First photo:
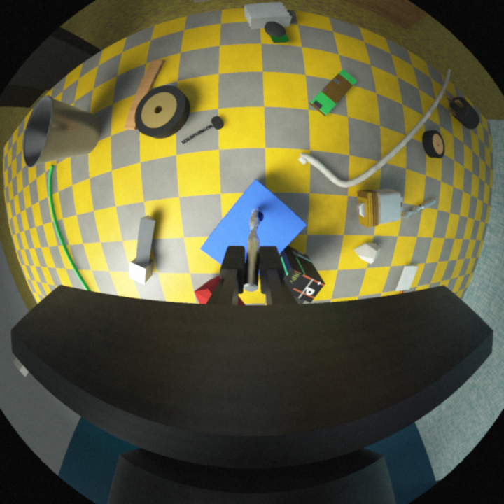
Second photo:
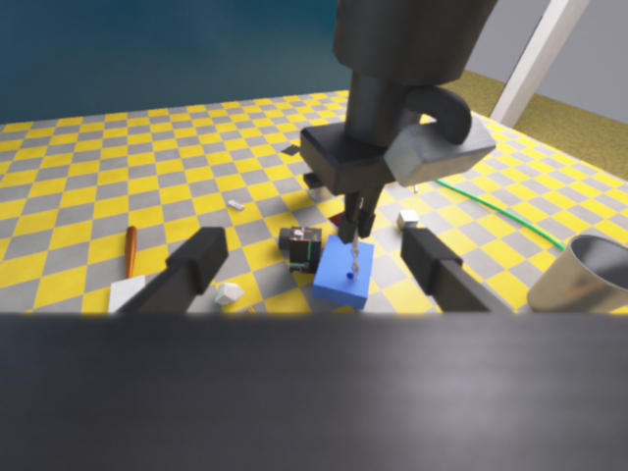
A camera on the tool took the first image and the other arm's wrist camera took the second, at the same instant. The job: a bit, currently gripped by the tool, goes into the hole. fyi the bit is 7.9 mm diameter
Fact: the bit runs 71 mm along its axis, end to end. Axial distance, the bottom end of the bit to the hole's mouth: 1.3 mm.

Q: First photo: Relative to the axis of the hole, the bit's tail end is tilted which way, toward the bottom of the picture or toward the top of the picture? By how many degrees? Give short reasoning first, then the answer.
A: Leading end at [255, 209]
50 mm back along its center line: [252, 257]
If it were straight, that would be at [257, 225]
The difference has a component of 35.7 px toward the bottom of the picture
At about 1.68 px/mm, that's 35.7 / 1.68 = 21.3 mm
Its tail end leans asin(21.3 / 50) = 25° that way, so its leading end points toward the top of the picture
Answer: Down, 25°
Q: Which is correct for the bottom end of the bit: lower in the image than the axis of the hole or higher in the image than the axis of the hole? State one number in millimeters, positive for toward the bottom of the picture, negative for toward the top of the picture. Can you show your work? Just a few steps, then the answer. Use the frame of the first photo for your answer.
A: Leading end at [255, 209], hole at [258, 216]
Gap along the axis ≈ 1.3 mm
Pushed straight in, it lands at [255, 209]
Its miss has a component of 7.7 px toward the top of the picture
Scale that way ≈ 1.22 px/mm
Offset = 7.7 / 1.22 = 6.3 mm
Answer: -6.3
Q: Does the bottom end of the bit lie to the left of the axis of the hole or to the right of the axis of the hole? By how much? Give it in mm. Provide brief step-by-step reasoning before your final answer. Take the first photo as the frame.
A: Leading end at [255, 209], hole at [258, 216]
Gap along the axis ≈ 1.3 mm
Pushed straight in, it lands at [255, 209]
Its miss has a component of 2.6 px to the left
Scale that way ≈ 1.25 px/mm
Offset = 2.6 / 1.25 = 2.1 mm
Answer: Left, 2.1 mm
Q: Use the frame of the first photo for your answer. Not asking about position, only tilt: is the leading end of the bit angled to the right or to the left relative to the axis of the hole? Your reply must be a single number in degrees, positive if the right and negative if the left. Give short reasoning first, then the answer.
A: Leading end at [255, 209]
50 mm back along its center line: [252, 257]
If it were straight, that would be at [257, 225]
The difference has a component of 4.7 px to the left
At about 1.79 px/mm, that's 4.7 / 1.79 = 2.6 mm
Its tail end leans asin(2.6 / 50) = 3° that way, so its leading end points to the right
Answer: +3
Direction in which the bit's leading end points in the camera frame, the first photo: [0.05, -0.74, 0.67]
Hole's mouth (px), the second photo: [350, 275]
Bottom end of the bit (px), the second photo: [355, 278]
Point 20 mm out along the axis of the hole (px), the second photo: [353, 264]
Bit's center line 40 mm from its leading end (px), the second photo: [354, 243]
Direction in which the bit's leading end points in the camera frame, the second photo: [0.08, 0.93, 0.36]
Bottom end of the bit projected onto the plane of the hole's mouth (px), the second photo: [355, 279]
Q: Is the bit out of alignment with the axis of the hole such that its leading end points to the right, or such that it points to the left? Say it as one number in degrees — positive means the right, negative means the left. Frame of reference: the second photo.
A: +15
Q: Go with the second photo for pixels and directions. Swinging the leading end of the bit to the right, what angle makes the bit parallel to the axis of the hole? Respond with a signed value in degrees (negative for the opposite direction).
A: -15
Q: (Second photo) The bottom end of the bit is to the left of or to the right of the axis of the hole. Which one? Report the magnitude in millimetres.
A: Right, 5.9 mm
